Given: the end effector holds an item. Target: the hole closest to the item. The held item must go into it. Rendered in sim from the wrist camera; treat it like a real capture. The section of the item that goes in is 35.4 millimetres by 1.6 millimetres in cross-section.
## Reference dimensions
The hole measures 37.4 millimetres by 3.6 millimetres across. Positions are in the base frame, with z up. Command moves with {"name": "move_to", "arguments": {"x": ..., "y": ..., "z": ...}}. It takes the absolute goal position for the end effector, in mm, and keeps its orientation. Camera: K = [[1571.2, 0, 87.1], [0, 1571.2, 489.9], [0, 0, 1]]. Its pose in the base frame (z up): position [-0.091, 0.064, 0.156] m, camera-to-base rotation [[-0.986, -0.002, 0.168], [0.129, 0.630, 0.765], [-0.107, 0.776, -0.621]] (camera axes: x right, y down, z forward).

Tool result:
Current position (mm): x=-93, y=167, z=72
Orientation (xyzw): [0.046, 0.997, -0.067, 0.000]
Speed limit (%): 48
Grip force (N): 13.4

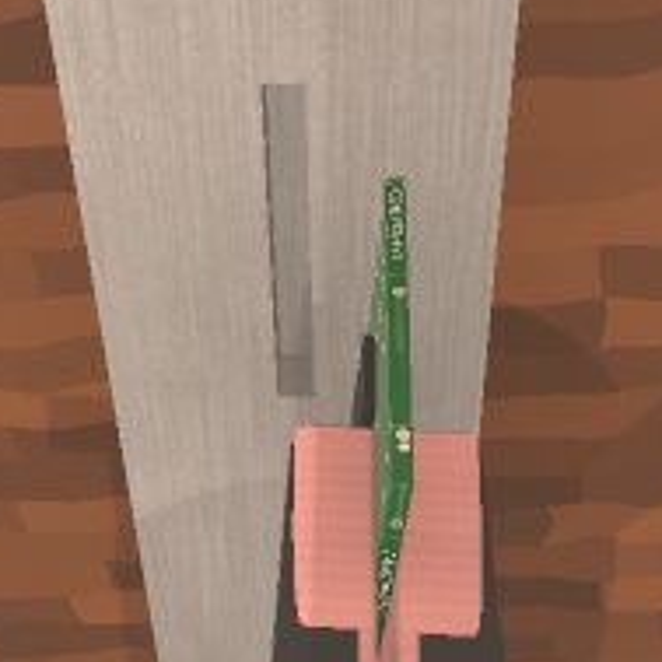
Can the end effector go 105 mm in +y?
{"name": "move_to", "arguments": {"x": -93, "y": 272, "z": 72}}
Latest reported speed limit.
48%
